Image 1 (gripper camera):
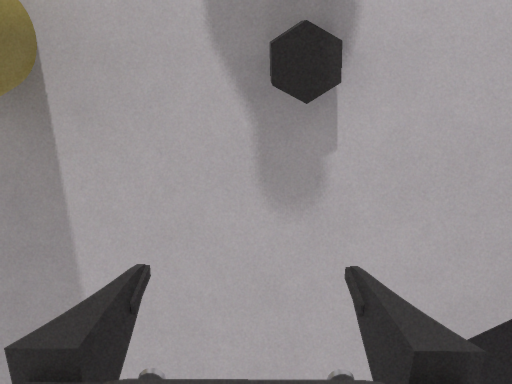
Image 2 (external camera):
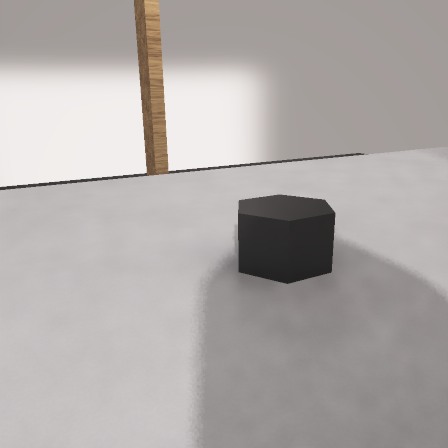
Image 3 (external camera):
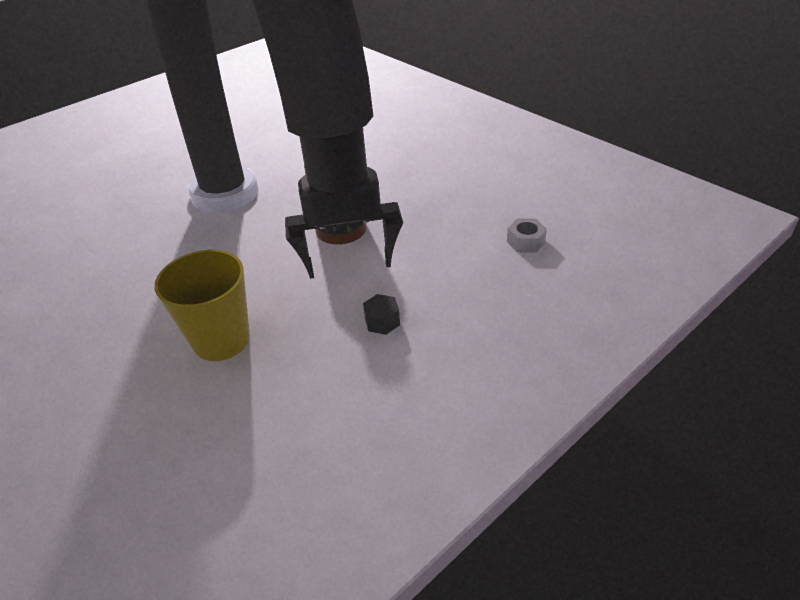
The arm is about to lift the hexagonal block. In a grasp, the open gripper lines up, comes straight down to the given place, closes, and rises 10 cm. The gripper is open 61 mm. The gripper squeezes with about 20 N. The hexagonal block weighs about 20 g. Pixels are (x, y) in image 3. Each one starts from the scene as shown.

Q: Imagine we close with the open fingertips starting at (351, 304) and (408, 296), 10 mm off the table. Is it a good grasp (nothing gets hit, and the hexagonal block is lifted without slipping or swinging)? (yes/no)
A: no

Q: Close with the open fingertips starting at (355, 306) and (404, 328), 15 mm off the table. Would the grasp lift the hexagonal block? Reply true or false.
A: true

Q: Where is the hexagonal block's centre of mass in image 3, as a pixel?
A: (381, 314)

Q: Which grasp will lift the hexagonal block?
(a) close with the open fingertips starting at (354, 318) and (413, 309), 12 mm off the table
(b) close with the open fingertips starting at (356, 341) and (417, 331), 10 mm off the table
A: (a)

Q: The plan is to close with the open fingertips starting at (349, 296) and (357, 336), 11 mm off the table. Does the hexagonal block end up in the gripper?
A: No.

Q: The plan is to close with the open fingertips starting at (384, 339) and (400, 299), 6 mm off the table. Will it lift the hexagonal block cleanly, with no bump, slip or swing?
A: Yes

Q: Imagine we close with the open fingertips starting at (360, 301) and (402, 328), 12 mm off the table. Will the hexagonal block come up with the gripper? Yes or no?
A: Yes

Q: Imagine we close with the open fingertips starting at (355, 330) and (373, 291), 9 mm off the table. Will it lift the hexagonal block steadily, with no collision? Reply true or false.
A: false

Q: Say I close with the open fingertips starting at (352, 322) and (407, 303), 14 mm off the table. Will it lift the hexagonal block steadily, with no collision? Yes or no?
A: Yes

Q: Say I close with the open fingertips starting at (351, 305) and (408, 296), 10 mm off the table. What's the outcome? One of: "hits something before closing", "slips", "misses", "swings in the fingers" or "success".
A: slips

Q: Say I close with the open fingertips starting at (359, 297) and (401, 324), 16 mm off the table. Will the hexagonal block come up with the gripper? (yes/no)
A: yes
